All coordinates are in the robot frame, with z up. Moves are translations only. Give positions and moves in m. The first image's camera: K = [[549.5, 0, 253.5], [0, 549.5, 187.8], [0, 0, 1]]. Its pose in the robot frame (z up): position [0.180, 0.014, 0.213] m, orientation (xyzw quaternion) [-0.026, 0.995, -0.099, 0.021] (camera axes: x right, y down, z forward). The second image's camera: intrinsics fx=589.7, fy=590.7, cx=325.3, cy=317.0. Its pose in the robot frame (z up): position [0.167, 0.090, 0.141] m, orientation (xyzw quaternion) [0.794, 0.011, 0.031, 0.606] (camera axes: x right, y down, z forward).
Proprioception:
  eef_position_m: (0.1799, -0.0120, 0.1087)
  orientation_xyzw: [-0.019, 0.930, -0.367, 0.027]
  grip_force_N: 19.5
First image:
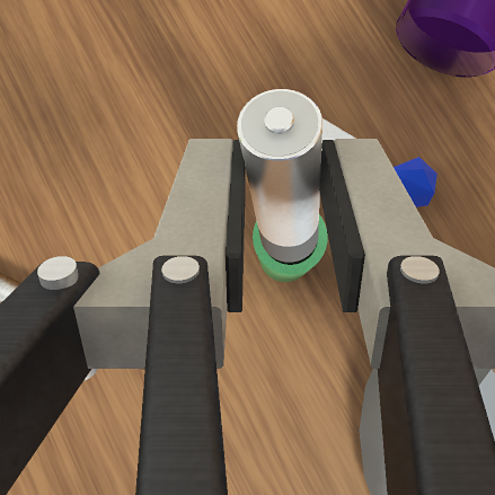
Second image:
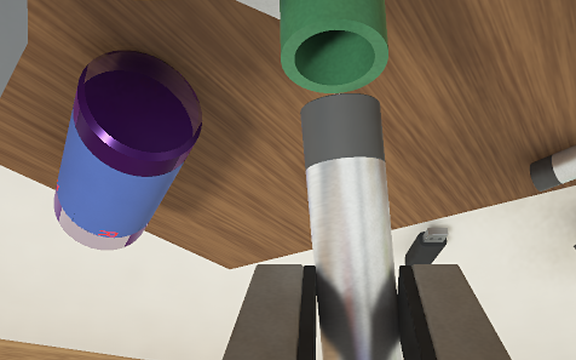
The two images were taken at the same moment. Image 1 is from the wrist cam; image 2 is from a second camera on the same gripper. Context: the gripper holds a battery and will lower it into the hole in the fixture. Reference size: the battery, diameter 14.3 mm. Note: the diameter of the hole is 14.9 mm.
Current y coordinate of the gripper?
-0.0120 m
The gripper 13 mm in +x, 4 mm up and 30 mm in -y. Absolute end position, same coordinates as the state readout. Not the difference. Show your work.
Now at (0.1799, -0.0120, 0.1087)
Move by (0.0130, -0.0300, 0.0040)
x: 0.1799 + 0.0130 = 0.1929
y: -0.0120 - 0.0300 = -0.0420
z: 0.1087 + 0.0040 = 0.1127
Final answer: (0.1929, -0.0420, 0.1127)
